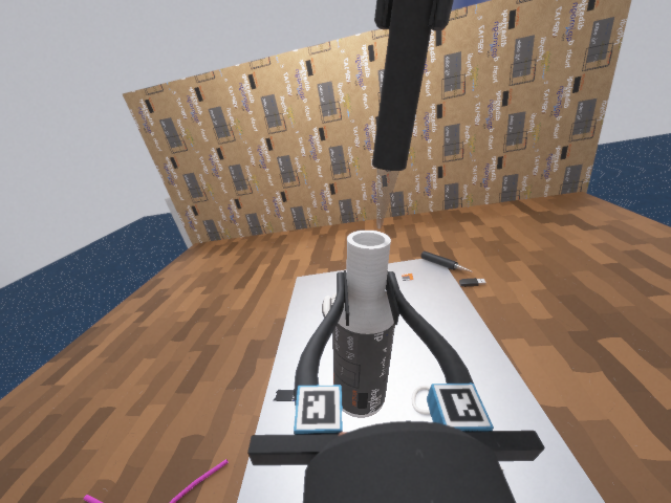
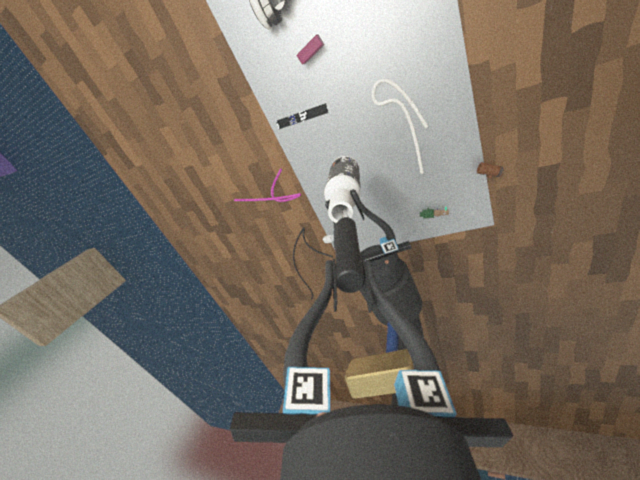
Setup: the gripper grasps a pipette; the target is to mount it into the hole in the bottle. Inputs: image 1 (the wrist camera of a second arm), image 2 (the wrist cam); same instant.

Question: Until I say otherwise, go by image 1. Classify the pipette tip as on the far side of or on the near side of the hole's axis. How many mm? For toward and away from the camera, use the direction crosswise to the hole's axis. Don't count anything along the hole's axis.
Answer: 4 mm to the far side
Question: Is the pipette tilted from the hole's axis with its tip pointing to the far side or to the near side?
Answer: near side
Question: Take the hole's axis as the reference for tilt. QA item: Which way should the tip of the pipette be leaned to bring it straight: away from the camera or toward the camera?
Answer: The tip should be leaned 2° away from the camera.
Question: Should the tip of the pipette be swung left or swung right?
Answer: It should be swung right.
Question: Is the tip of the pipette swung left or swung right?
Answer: It's swung left.
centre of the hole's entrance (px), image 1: (368, 238)
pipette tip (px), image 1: (379, 228)
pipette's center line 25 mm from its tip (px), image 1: (386, 184)
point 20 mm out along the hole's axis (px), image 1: (370, 204)
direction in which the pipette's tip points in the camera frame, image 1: [-0.08, 0.89, 0.44]
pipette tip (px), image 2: (344, 210)
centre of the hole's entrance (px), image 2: (340, 212)
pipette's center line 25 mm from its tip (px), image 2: (345, 221)
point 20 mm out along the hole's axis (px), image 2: (339, 222)
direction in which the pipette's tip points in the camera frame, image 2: [0.05, -0.49, 0.87]
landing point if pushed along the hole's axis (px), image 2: (344, 208)
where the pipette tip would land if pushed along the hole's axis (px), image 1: (378, 236)
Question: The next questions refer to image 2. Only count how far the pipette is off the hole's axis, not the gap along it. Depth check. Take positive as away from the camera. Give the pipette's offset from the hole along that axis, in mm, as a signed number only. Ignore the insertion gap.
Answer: -5
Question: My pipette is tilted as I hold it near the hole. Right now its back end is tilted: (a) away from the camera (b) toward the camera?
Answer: b
